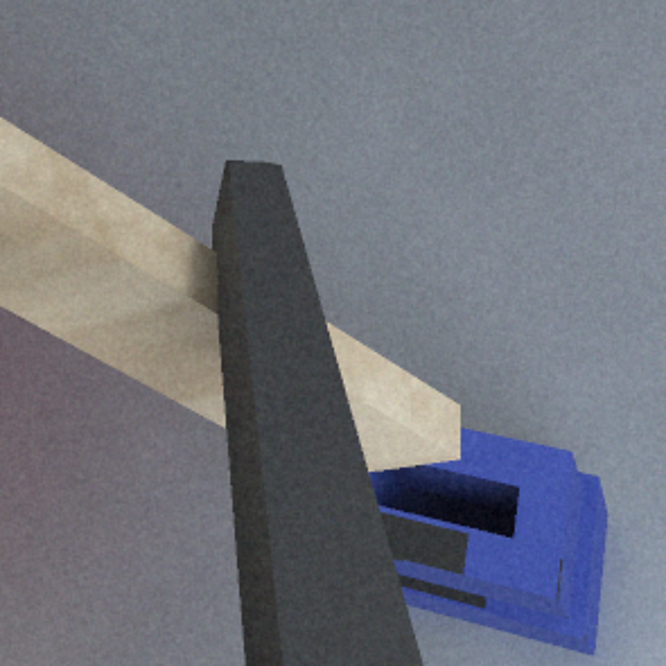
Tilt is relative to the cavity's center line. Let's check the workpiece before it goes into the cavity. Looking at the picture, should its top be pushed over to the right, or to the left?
Right
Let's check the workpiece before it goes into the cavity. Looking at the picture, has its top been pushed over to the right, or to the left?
Left
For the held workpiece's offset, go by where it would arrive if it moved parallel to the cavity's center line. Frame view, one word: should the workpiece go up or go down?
up
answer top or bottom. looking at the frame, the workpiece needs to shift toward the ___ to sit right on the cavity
top
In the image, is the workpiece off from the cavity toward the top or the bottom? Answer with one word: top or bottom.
bottom
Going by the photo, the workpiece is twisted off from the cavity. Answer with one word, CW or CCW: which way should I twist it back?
CW
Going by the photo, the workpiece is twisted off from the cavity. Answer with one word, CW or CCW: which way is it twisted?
CCW
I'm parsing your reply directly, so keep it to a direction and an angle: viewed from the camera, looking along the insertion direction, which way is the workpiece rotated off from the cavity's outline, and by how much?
counterclockwise 12°
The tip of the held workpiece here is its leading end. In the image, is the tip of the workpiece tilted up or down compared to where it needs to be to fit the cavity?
down
